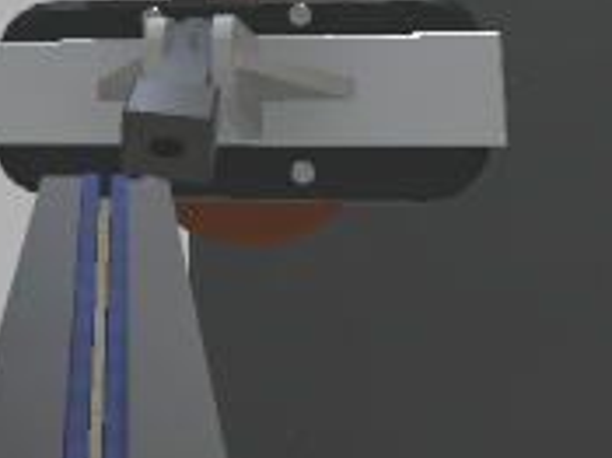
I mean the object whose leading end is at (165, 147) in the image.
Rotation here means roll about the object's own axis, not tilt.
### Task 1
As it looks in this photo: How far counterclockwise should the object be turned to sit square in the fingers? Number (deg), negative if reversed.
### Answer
7.0
